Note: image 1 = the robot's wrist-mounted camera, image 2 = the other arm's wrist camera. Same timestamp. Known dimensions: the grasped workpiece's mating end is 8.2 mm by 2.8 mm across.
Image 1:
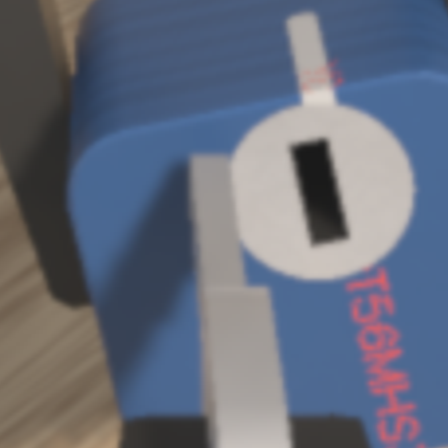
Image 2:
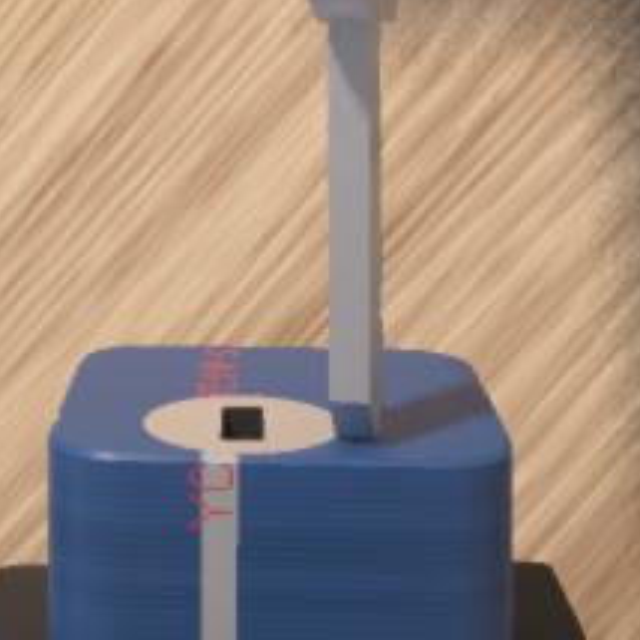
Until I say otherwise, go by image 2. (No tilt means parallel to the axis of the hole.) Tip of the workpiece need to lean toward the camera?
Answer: No
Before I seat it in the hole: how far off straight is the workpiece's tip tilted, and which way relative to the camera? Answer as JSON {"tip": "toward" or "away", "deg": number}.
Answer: {"tip": "toward", "deg": 2}
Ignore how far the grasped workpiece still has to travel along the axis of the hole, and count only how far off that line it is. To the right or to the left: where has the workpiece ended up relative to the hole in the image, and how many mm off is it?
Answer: To the right, 8.1 mm
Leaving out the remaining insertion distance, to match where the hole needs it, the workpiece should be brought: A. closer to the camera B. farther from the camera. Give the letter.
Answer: B
